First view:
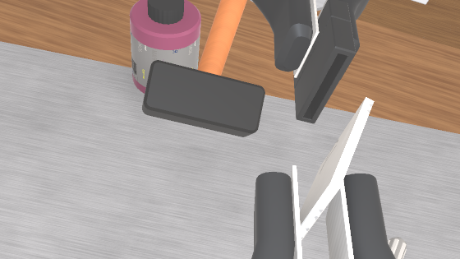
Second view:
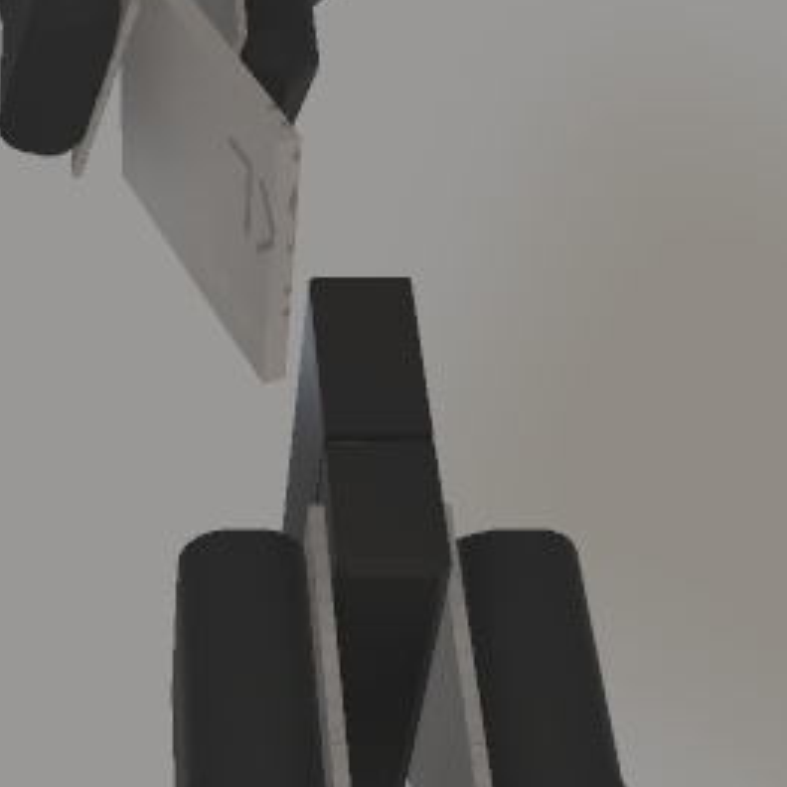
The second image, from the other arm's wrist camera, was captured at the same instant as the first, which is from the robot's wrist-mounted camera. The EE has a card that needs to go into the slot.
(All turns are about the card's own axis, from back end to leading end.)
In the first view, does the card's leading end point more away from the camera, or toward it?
Away
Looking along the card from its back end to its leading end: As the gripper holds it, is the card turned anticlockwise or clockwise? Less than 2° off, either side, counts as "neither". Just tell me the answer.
Clockwise
